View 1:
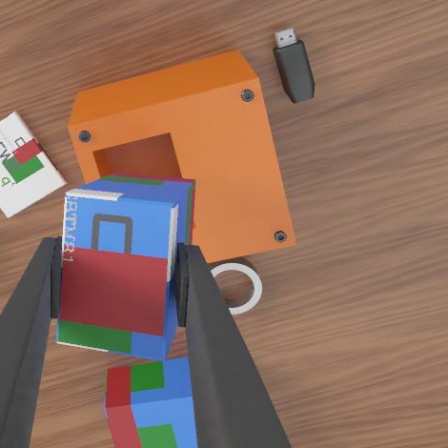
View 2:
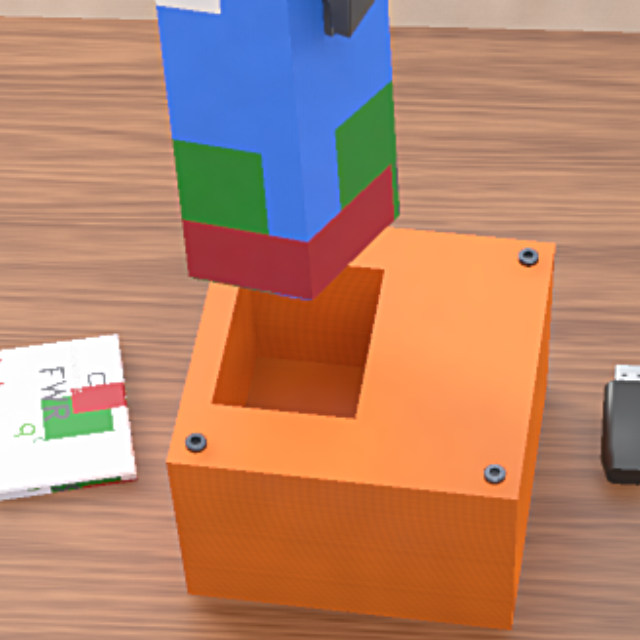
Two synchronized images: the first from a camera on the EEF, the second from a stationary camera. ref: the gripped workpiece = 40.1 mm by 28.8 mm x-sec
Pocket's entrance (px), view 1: [144, 190]
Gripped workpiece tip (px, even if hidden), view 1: [151, 231]
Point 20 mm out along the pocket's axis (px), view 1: [145, 212]
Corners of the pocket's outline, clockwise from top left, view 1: [92, 151], [170, 132], [196, 228], [120, 244]
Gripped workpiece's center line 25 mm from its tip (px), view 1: [140, 244]
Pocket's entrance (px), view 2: [299, 335]
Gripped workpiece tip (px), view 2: [296, 248]
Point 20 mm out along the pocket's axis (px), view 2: [294, 273]
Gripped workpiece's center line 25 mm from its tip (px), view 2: [286, 136]
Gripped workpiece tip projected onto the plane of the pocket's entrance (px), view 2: [304, 344]
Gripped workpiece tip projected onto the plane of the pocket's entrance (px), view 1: [149, 194]

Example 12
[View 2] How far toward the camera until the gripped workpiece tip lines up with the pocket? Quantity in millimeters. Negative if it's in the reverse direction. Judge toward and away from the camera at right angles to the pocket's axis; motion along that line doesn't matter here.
-2.7

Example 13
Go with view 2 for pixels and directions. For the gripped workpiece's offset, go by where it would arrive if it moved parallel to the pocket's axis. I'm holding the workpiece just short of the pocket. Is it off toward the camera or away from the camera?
It's off toward the camera.

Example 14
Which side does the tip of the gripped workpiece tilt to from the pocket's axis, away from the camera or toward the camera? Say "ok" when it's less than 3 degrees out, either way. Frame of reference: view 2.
Toward

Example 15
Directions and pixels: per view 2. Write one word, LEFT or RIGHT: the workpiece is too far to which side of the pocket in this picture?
RIGHT

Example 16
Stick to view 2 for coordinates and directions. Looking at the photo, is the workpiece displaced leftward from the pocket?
No

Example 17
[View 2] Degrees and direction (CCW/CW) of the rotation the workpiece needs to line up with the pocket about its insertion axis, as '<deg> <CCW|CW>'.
17.1 CCW
